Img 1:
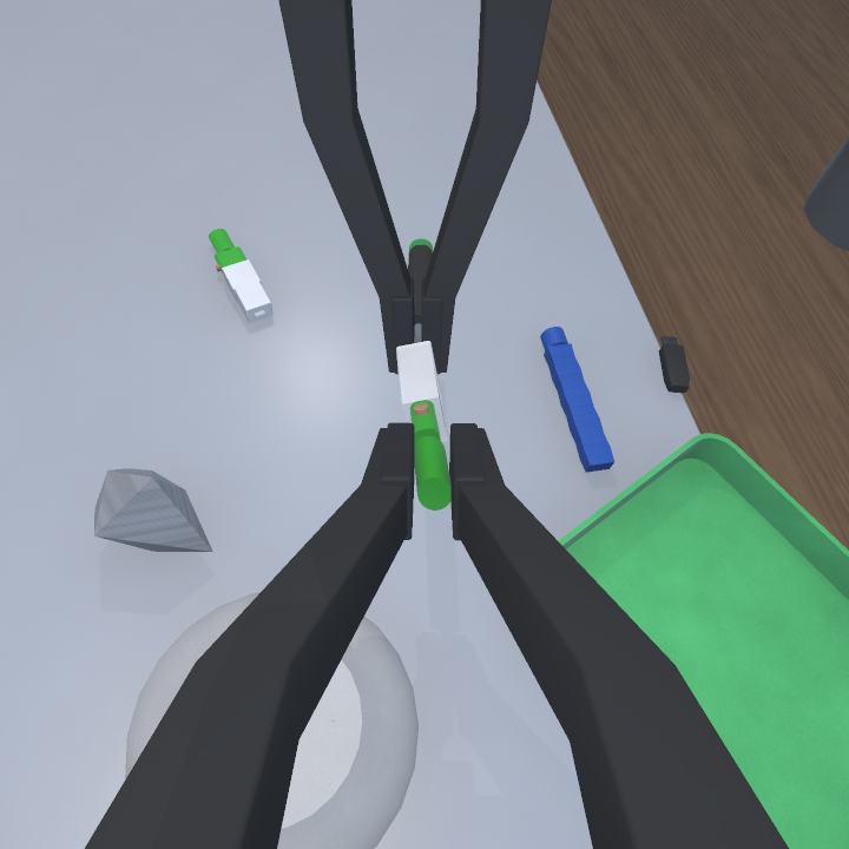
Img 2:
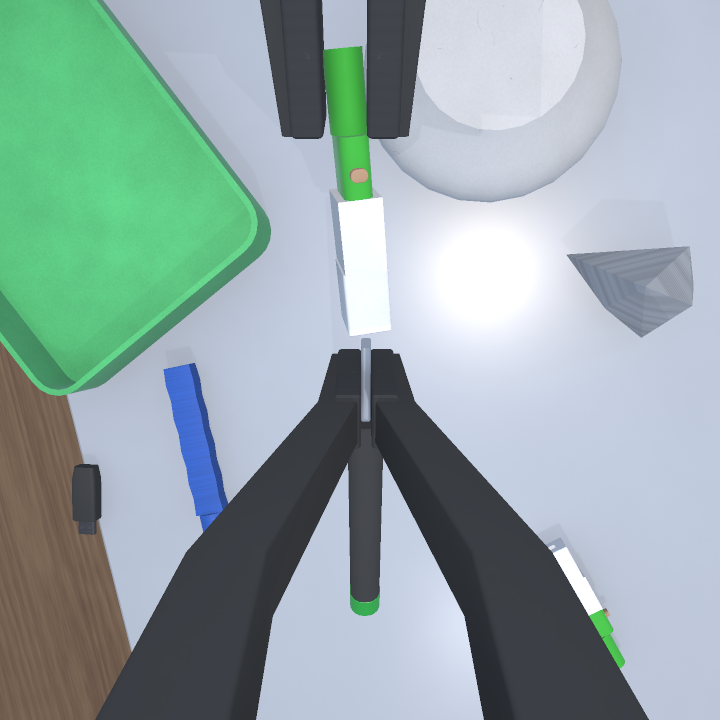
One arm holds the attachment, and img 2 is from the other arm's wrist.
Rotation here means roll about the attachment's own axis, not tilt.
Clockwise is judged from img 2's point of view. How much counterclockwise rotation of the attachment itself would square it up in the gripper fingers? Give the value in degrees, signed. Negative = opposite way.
-10.2
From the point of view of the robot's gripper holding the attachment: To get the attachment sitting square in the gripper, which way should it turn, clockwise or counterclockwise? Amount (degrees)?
Clockwise, 10.2 degrees
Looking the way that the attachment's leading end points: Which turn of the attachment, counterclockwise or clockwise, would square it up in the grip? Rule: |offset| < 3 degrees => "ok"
Clockwise
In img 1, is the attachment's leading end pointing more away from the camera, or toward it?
Away
